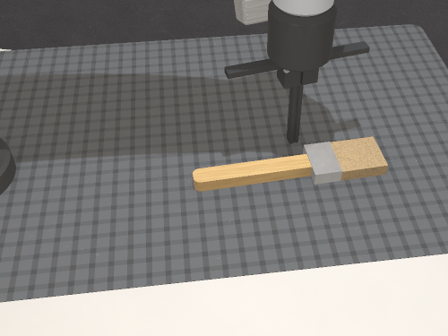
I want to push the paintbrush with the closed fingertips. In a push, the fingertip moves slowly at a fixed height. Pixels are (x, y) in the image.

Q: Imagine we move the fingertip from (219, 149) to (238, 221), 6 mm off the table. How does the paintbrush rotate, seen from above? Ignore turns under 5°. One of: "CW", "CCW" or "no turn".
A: CCW
